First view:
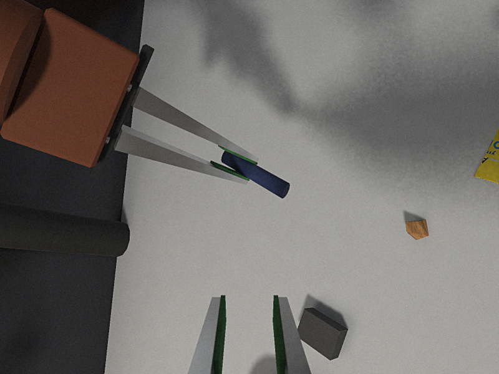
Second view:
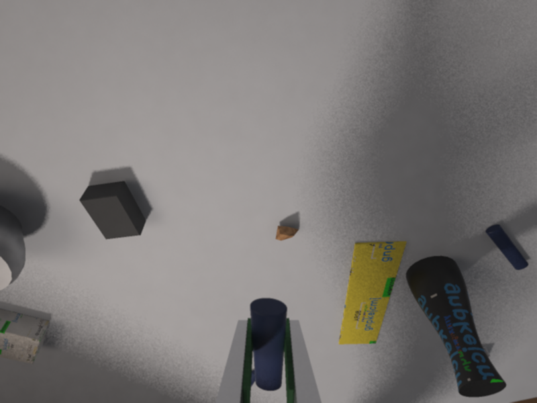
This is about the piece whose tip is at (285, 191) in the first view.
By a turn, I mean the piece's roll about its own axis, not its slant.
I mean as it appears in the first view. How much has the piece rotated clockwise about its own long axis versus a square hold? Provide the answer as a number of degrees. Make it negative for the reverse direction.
-7
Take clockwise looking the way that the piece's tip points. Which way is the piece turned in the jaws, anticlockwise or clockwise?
Clockwise
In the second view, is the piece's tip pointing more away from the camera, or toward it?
Away
